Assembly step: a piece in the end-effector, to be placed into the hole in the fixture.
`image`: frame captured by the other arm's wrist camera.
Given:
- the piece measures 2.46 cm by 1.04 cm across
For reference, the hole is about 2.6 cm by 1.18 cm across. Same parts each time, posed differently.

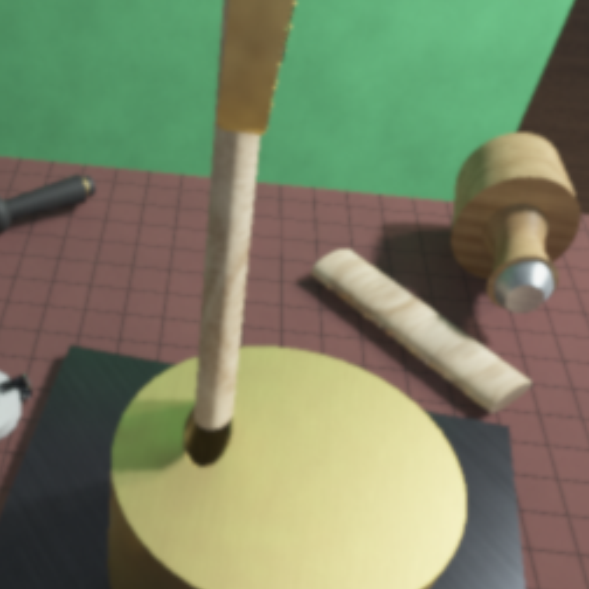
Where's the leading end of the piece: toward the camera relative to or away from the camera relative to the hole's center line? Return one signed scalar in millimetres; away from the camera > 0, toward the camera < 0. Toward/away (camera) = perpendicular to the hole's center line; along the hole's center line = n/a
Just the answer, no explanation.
2.2
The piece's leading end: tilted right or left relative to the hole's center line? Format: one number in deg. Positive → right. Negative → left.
5
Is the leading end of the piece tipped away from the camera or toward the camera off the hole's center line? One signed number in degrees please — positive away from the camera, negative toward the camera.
-23
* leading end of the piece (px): (213, 411)
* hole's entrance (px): (207, 430)
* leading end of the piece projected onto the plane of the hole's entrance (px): (210, 425)

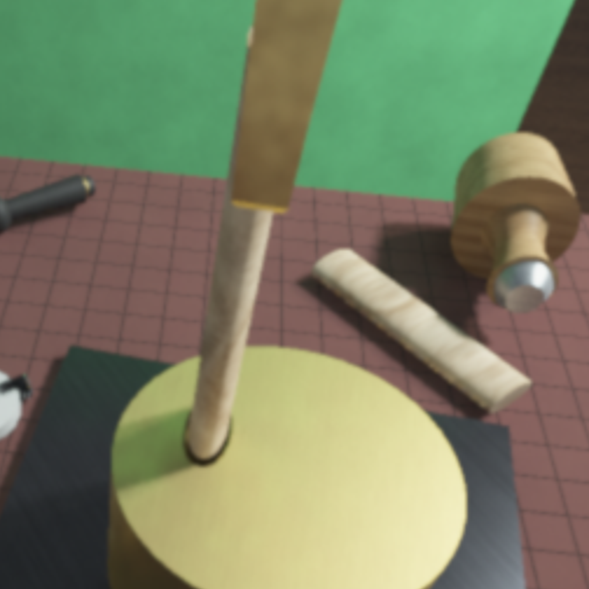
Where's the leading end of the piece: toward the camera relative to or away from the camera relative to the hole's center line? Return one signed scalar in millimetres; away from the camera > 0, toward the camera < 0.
0.0
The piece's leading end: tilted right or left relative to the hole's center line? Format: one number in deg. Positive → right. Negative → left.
0
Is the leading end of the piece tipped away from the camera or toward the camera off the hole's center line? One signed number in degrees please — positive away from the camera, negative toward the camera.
0
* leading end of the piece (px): (208, 425)
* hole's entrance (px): (207, 430)
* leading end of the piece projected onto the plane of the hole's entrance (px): (207, 430)

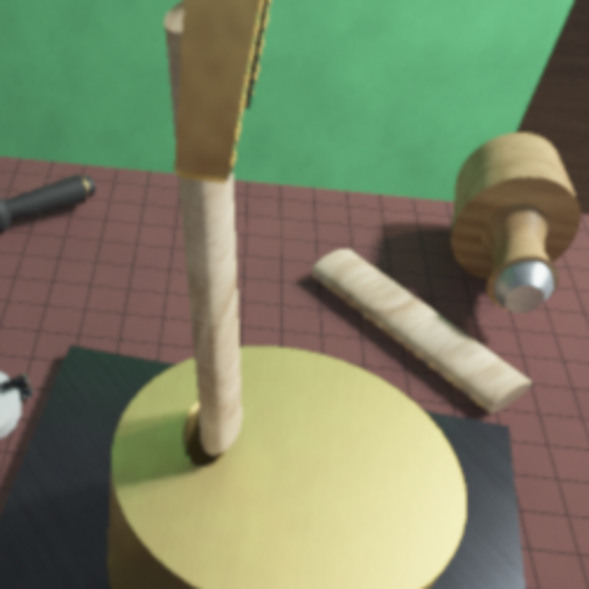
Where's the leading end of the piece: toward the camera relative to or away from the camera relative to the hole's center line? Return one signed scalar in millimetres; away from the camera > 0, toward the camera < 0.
0.0
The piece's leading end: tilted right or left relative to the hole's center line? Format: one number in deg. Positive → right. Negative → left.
11
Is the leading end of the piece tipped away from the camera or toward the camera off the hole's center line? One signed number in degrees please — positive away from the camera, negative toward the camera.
-5
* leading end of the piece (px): (221, 424)
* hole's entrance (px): (207, 430)
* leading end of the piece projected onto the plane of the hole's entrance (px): (219, 433)

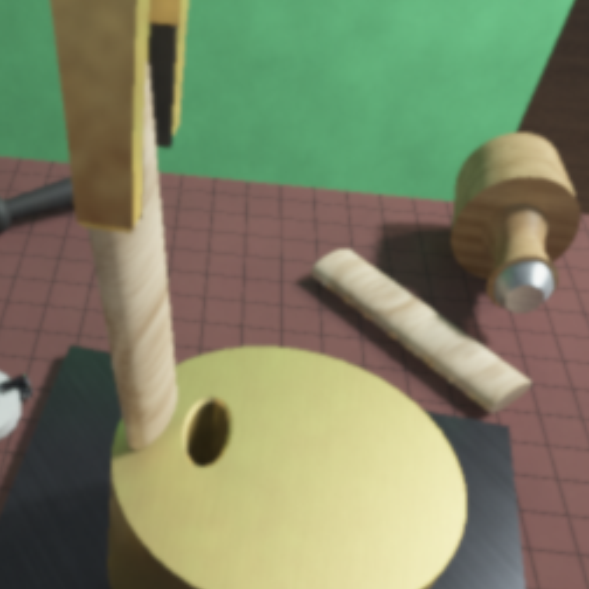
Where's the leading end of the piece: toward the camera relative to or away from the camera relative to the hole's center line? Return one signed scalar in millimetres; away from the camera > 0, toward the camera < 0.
1.0
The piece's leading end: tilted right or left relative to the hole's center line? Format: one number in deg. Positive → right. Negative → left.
8
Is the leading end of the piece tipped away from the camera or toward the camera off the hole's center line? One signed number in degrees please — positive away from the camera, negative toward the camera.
8
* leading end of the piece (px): (152, 415)
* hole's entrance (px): (207, 430)
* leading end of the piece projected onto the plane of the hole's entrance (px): (151, 420)

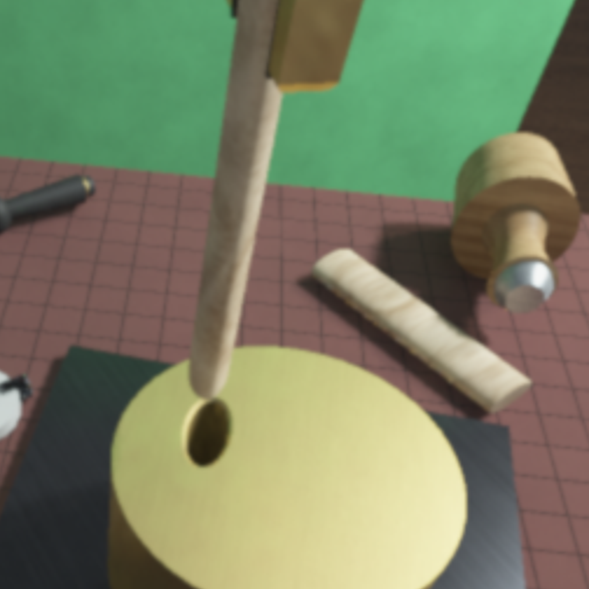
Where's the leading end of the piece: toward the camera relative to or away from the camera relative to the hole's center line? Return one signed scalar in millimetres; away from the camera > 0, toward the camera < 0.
1.4
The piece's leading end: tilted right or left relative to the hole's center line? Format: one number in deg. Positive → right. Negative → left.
0
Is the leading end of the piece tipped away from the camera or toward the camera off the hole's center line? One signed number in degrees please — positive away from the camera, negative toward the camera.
0
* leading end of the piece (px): (208, 366)
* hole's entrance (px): (207, 430)
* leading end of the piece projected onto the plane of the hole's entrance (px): (198, 425)

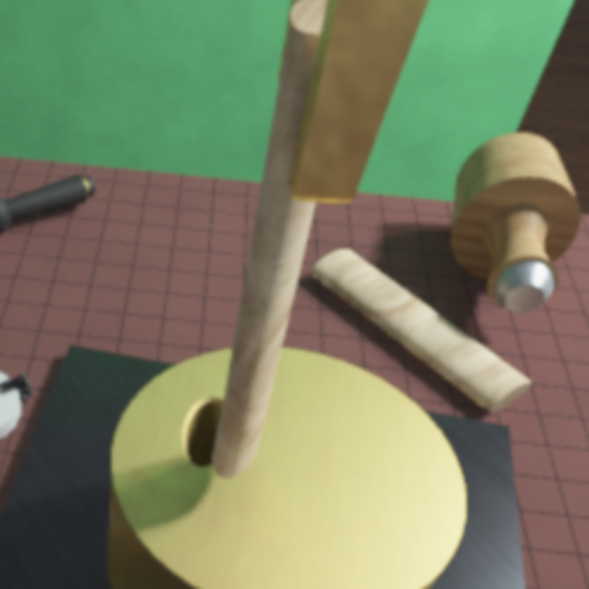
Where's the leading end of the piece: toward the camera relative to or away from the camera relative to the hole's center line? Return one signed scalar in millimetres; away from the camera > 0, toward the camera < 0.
-12.6
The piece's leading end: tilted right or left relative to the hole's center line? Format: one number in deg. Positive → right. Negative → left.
1
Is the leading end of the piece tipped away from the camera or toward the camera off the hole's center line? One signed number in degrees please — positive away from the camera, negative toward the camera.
-4
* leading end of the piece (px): (236, 447)
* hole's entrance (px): (207, 430)
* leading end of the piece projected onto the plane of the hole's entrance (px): (231, 470)

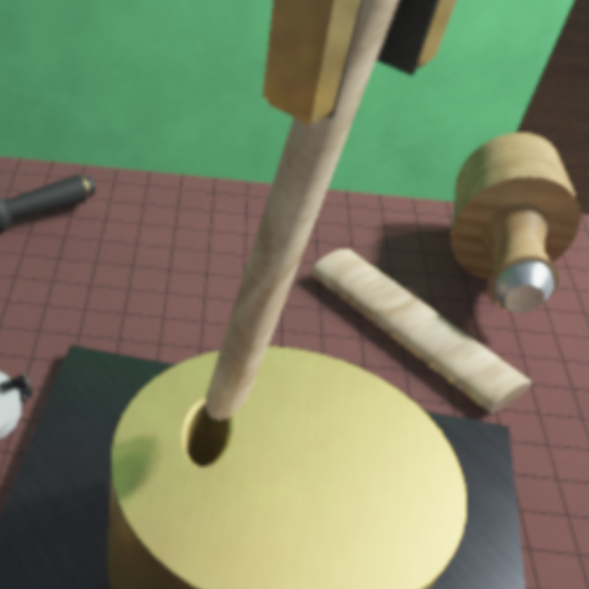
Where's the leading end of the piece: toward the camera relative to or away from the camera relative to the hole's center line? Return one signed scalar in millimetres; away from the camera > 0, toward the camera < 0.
-2.6
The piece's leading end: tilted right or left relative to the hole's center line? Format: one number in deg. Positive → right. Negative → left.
-6
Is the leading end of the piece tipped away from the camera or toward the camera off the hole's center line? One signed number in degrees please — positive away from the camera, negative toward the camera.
-1
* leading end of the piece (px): (229, 388)
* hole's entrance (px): (207, 430)
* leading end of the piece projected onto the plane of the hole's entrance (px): (219, 439)

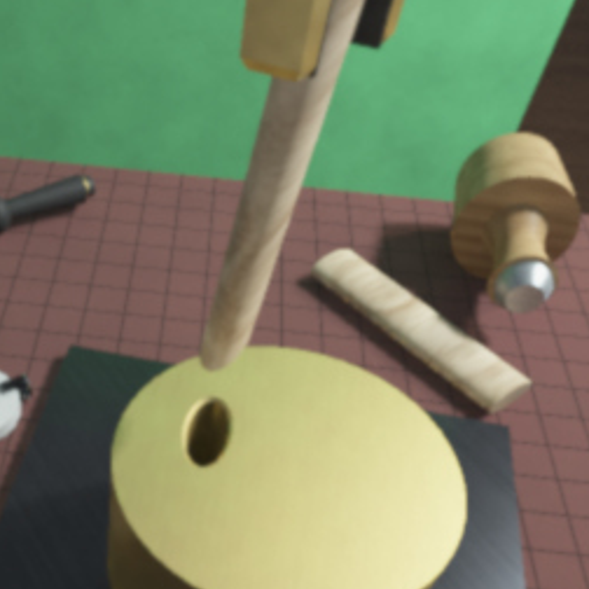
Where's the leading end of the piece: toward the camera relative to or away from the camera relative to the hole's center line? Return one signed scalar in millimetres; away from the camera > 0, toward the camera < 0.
9.7
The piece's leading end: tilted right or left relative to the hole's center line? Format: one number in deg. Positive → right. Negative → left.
-4
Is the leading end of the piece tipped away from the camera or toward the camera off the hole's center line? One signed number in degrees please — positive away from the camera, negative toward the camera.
8
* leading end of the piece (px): (226, 338)
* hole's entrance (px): (207, 430)
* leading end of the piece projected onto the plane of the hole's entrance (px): (213, 407)
